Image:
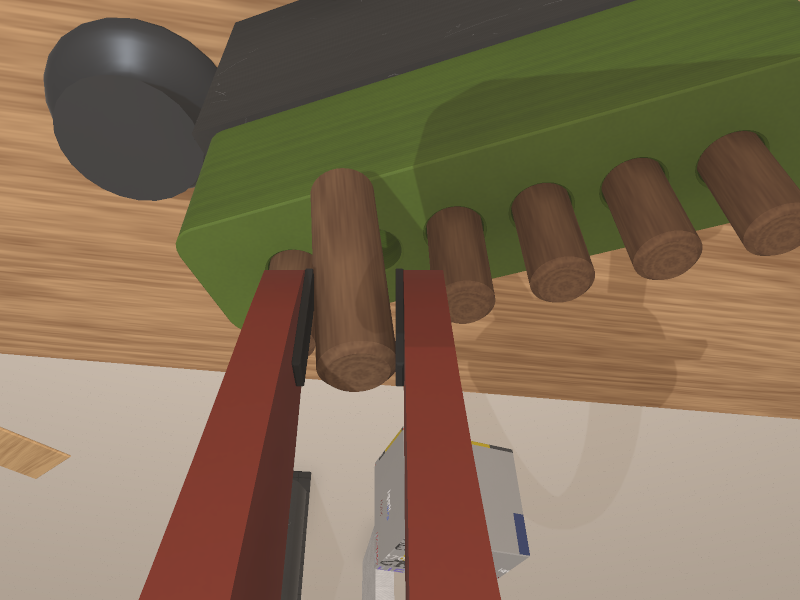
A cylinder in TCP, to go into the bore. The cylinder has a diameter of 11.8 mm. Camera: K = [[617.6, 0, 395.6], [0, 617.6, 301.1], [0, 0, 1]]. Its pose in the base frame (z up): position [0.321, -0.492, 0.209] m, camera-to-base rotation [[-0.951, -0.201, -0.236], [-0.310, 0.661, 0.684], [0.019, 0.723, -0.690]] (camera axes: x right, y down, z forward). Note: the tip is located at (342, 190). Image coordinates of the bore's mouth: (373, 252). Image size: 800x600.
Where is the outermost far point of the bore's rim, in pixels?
(371, 273)

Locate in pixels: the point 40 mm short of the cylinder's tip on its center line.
(357, 362)

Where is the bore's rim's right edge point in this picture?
(401, 253)

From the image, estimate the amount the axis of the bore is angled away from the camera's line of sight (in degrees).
41.8 deg

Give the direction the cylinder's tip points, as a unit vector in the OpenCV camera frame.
[-0.11, -0.74, 0.66]

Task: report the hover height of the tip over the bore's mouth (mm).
6.0 mm

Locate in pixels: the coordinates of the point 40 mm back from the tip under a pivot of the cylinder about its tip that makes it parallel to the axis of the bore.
(330, 358)

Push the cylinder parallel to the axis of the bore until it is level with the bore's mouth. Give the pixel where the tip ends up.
(343, 171)

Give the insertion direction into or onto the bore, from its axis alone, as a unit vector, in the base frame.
[0.00, 0.00, -1.00]

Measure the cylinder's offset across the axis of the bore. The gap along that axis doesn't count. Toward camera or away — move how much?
20.6 mm away from the camera.

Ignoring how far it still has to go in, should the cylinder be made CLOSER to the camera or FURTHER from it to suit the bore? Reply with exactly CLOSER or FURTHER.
FURTHER

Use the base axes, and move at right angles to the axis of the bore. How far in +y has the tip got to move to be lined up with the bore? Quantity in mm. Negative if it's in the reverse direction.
18.4

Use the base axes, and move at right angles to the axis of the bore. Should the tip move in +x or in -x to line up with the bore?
-x

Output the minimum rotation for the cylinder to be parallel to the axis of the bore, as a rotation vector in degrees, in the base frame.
[0, 6, 0]

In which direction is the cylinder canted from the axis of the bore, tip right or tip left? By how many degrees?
Left, 5.5 deg
